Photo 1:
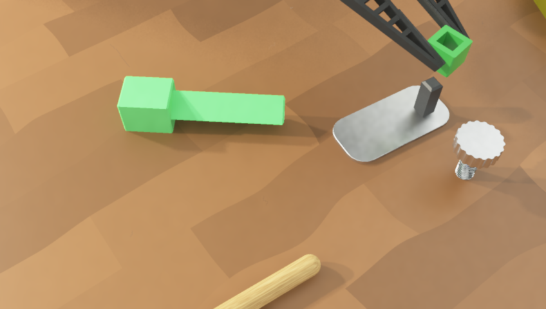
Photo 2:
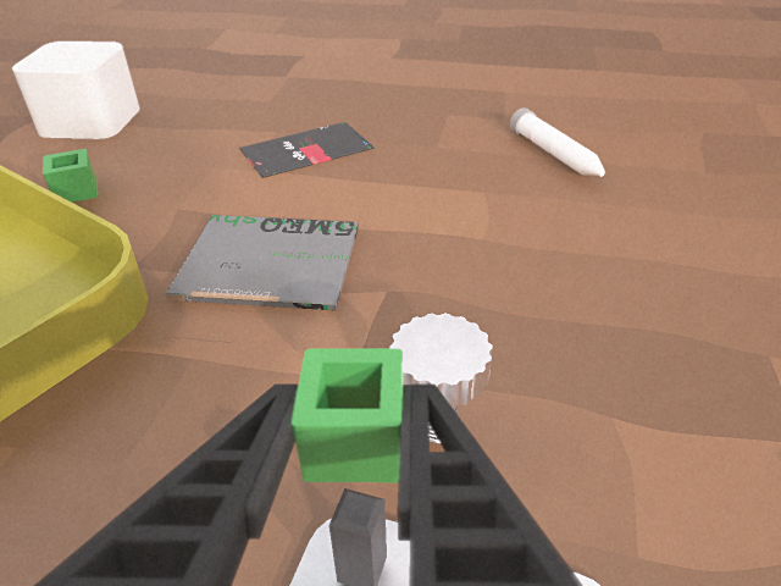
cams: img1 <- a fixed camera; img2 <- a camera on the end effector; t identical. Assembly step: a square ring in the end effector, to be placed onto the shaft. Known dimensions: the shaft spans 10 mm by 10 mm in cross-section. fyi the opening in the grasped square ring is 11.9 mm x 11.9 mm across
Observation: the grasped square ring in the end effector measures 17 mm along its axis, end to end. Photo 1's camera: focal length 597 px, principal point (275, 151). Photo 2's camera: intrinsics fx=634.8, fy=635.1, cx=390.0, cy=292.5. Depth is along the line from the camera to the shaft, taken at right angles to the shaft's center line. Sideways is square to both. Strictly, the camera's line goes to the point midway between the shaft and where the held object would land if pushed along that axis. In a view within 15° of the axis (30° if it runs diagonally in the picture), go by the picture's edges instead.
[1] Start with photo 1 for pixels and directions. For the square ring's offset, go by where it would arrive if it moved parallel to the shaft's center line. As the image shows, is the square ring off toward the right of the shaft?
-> Yes

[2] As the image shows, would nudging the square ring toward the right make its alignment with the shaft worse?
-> Yes

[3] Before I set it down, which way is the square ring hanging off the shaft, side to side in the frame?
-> Right

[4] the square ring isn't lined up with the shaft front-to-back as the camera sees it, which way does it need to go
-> back, away from the camera

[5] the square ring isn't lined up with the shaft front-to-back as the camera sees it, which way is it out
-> forward, toward the camera

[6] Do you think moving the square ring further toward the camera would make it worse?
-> Yes

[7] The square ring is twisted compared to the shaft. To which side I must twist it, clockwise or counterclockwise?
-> Clockwise

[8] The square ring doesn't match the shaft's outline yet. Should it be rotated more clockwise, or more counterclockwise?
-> It should be rotated more clockwise.
